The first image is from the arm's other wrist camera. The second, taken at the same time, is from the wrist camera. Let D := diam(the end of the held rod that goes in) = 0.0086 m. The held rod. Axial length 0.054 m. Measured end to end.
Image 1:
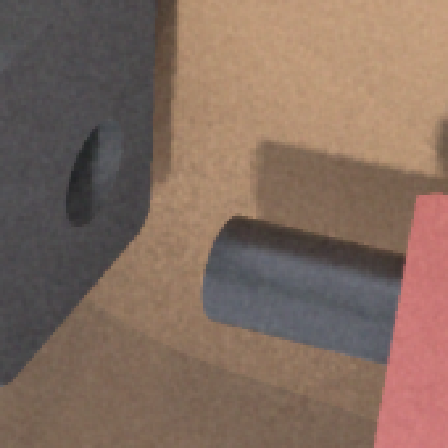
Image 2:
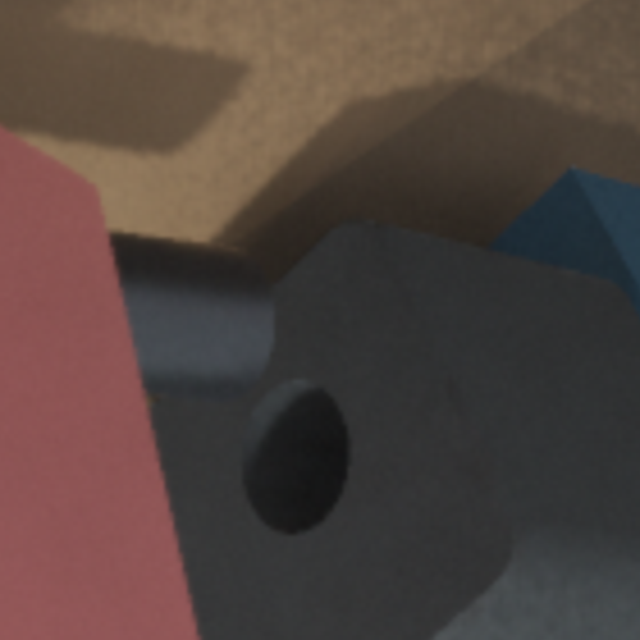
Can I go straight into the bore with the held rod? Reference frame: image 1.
Not yet. Tilt the held rod's rear end 4 degrees toward the bottom of the picture and 4 degrees away from the viewer, pivoting on its tip. Shift the held rod 3.8 mm toward the top of the picture and 6.5 mm toward the viewer. Then push it straight in.
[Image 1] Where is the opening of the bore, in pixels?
(94, 173)
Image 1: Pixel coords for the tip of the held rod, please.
(226, 267)
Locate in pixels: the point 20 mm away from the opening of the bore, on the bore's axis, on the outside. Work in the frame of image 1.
(326, 248)
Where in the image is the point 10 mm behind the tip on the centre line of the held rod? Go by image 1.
(340, 296)
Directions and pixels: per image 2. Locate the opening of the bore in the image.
(294, 456)
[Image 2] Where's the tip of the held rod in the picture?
(224, 323)
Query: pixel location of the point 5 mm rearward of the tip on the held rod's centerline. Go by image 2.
(155, 315)
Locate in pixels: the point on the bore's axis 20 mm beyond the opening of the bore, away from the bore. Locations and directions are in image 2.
(40, 410)
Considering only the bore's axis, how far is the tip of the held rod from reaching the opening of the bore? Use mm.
10.8 mm
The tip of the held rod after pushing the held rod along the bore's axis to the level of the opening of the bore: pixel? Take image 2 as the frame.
(356, 352)
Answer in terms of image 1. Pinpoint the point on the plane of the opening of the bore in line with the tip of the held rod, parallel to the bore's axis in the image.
(108, 228)
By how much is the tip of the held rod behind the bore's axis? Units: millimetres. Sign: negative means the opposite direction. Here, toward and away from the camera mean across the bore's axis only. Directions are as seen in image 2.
-3.7
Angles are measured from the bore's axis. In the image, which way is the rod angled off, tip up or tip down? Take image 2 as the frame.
Tip up
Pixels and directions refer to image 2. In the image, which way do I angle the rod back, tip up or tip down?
Tip down
